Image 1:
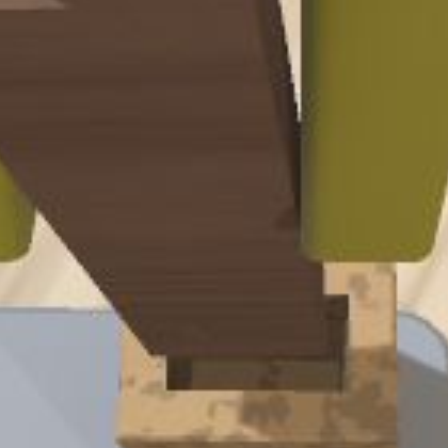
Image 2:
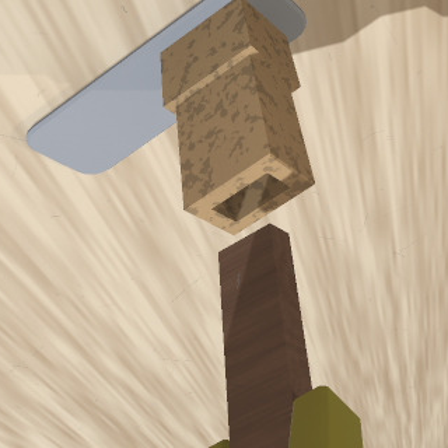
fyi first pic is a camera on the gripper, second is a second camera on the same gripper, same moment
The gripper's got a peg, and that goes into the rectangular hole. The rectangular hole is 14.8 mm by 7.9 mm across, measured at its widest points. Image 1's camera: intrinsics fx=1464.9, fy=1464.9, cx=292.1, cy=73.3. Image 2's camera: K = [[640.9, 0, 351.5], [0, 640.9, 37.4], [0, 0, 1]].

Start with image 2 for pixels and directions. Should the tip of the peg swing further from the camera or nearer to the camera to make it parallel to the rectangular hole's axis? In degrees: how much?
further, 2 deg
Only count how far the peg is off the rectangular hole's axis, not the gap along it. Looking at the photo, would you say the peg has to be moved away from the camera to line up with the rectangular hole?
No
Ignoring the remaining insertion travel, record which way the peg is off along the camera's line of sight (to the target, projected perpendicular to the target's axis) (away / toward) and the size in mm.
Away, 1 mm
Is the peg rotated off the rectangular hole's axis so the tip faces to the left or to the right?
right
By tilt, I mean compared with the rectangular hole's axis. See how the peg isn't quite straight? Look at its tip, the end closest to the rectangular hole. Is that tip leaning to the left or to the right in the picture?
Right
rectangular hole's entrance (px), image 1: (258, 341)
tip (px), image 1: (239, 315)
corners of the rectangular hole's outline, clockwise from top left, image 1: (169, 293), (349, 294), (350, 391), (165, 390)
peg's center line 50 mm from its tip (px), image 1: (129, 62)
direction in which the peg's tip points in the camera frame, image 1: [0.06, 0.37, 0.93]
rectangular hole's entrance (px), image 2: (251, 198)
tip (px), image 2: (253, 242)
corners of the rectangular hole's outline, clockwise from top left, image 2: (211, 209), (267, 172), (290, 187), (236, 222)
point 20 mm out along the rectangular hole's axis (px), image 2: (266, 286)
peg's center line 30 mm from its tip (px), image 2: (270, 406)
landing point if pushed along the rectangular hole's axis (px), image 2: (246, 201)
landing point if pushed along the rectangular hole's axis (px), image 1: (243, 342)
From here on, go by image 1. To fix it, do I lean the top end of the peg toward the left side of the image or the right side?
Right side
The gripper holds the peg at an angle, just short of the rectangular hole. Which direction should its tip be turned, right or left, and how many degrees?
Left, 4 degrees
